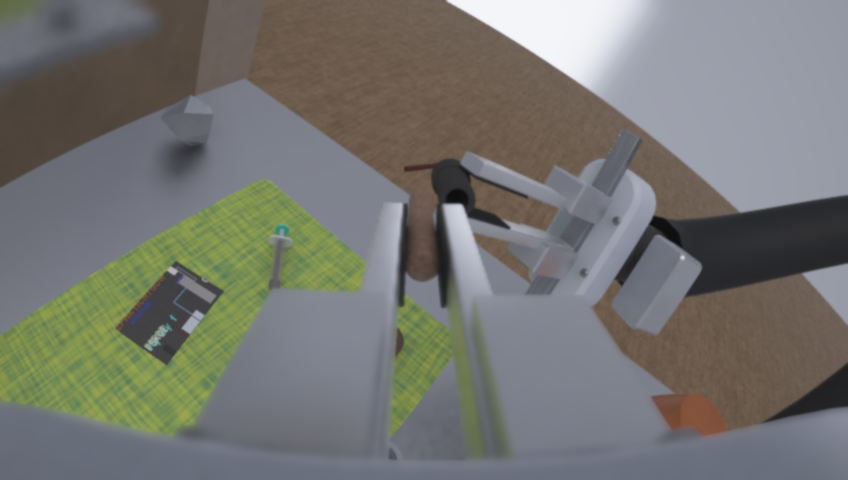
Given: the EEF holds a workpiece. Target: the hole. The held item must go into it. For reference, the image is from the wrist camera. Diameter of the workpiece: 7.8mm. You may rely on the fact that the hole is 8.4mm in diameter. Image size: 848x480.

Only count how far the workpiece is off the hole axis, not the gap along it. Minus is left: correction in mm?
13 mm

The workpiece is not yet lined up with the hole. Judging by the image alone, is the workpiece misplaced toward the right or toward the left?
Toward the left

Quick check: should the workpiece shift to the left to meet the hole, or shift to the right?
It should shift to the right.

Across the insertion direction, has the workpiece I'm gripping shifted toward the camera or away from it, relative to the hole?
It has shifted toward the camera.

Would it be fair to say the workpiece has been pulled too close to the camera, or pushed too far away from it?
pulled

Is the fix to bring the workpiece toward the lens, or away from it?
Away from the lens, 4 mm.
